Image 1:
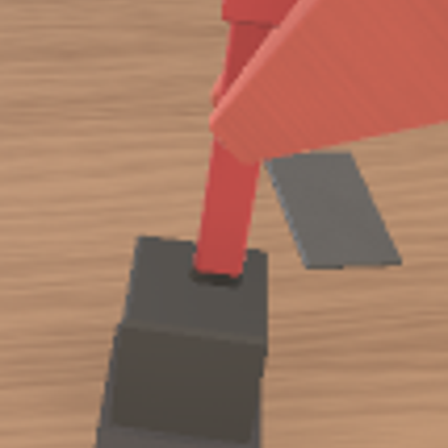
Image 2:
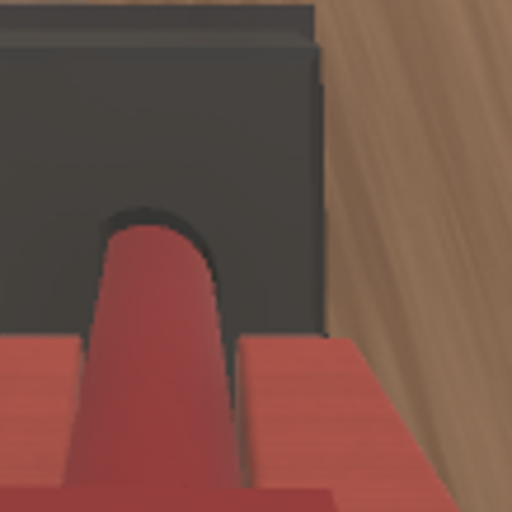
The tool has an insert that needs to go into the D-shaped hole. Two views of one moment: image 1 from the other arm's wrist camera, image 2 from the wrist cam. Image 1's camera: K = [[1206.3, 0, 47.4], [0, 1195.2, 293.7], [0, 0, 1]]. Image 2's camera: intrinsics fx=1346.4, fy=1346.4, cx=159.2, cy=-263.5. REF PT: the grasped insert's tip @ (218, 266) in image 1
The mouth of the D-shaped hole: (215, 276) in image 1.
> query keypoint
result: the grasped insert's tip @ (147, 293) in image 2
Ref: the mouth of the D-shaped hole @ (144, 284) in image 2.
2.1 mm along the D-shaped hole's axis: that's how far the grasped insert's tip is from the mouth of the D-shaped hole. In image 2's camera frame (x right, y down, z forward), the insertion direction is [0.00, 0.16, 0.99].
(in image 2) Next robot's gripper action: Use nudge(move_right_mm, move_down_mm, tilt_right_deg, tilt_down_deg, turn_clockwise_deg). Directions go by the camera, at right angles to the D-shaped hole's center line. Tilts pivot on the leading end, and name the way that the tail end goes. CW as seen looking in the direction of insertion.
nudge(-0.2, -0.1, 0, 0, 0)
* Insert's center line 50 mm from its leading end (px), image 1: (258, 19)
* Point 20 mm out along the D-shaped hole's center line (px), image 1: (230, 185)
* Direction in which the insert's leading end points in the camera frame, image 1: [-0.06, 0.82, 0.57]
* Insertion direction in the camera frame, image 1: [-0.06, 0.82, 0.56]
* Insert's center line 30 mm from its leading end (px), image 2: (139, 452)
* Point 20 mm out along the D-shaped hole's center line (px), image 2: (140, 371)
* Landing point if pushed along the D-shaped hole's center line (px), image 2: (147, 286)
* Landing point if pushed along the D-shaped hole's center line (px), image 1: (216, 275)
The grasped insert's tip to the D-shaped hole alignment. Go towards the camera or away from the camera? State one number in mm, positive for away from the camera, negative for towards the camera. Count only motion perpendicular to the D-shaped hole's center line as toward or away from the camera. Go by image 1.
-0.2
